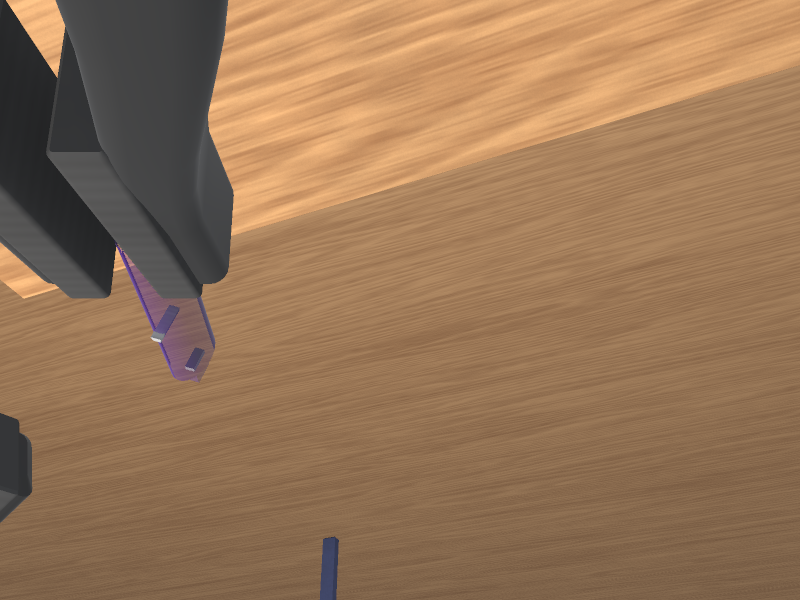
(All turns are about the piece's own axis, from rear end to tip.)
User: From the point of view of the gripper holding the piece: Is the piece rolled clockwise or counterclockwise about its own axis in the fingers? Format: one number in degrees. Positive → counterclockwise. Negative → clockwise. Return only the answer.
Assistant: -17.7
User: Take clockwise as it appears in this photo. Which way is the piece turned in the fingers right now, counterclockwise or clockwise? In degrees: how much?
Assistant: Clockwise, 17.7 deg
